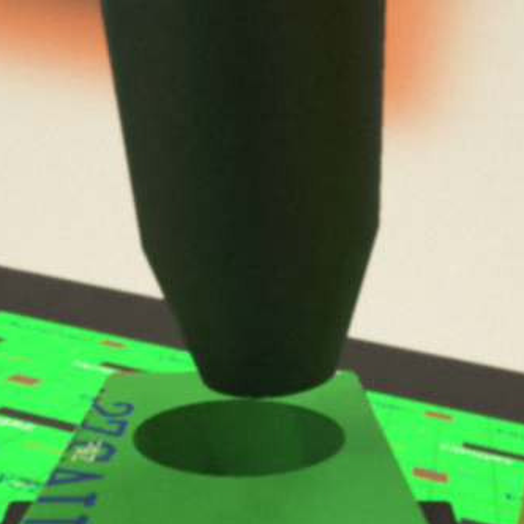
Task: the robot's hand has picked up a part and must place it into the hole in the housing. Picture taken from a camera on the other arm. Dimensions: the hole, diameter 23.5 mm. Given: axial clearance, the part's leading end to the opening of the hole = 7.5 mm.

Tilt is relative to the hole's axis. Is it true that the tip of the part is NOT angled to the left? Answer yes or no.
yes

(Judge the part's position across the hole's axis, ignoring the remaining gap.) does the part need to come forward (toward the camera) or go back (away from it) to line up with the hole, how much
back, 2 mm

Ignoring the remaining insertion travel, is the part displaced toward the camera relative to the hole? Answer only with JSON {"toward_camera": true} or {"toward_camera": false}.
{"toward_camera": true}

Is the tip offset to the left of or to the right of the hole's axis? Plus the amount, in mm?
3 mm right

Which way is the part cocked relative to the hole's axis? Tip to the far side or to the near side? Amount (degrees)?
6 deg to the far side

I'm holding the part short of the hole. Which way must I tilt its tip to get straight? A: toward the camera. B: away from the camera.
A

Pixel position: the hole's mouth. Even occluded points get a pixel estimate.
[239, 433]

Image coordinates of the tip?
[269, 369]

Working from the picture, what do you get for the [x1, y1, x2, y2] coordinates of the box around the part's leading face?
[201, 344, 338, 398]

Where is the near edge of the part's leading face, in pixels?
[271, 398]

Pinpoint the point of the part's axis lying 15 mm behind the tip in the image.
[257, 207]

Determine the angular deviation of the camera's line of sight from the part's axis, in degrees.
68

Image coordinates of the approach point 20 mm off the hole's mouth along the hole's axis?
[237, 233]

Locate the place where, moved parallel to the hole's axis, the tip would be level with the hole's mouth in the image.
[268, 439]

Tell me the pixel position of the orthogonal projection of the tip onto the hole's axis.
[238, 364]

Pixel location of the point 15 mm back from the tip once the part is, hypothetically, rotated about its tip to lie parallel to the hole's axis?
[271, 204]
